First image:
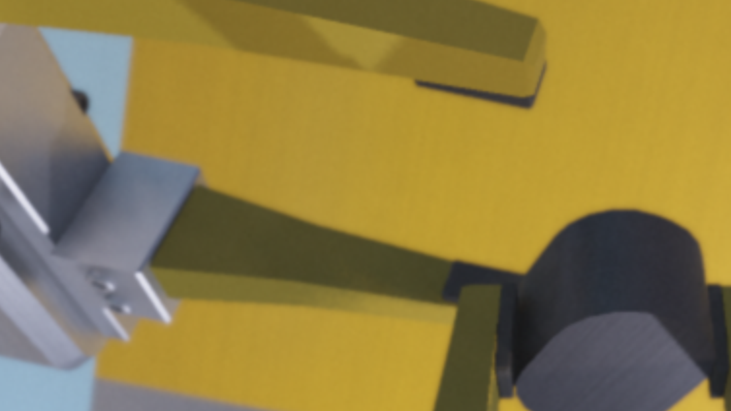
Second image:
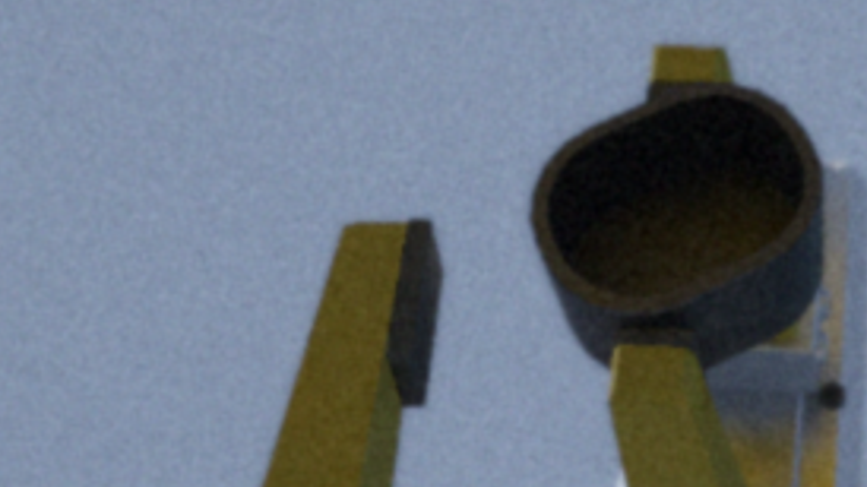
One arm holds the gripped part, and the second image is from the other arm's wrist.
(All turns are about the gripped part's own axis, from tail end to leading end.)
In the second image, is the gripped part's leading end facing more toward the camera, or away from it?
Toward

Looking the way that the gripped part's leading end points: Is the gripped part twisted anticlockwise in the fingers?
No

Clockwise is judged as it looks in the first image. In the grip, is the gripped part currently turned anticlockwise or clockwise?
Clockwise
